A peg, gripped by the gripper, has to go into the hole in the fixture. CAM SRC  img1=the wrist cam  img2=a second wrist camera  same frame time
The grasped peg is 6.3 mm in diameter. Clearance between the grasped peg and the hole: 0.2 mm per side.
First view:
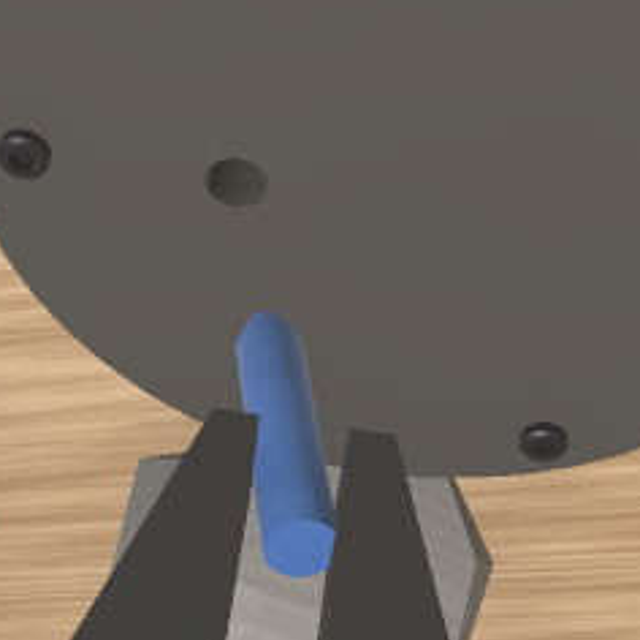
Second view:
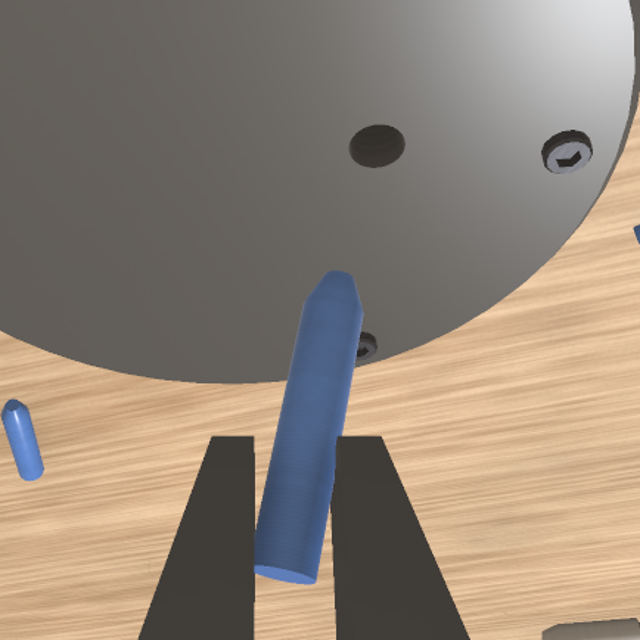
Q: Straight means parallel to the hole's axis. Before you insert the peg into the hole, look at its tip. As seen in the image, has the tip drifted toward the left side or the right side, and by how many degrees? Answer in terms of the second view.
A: The right side, 14 degrees
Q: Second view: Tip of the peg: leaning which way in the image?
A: Right
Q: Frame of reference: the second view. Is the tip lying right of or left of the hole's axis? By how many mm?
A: Left, 5.6 mm
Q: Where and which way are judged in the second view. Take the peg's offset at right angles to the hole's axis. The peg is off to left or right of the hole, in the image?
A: Left
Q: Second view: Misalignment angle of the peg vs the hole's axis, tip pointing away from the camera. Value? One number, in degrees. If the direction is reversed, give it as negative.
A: -10
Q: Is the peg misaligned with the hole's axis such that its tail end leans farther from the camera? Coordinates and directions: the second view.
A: Yes
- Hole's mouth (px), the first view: (236, 183)
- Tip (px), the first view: (265, 323)
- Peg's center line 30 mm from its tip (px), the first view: (300, 540)
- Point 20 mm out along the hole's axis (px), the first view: (207, 322)
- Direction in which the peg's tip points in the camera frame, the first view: [-0.10, -0.64, 0.76]
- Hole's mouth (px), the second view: (376, 146)
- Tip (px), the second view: (339, 278)
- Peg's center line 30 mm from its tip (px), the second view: (283, 564)
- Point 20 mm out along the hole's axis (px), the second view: (392, 275)
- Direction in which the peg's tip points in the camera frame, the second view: [0.21, -0.88, 0.42]
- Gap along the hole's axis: 19.8 mm
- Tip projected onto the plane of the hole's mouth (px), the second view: (329, 151)
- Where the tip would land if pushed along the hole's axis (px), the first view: (290, 185)
